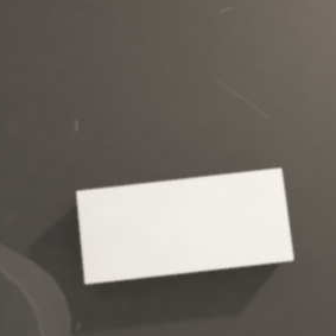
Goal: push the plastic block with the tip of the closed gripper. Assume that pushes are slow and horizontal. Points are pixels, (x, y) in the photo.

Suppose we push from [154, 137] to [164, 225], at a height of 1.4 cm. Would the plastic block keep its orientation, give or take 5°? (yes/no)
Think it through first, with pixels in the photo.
In the photo, it goes mostly down.
The center of mass is at [184, 226].
The push's line passes left of the center of mass.
Pushing down, left of the center of mass, turns it counterclockwise.
Answer: no
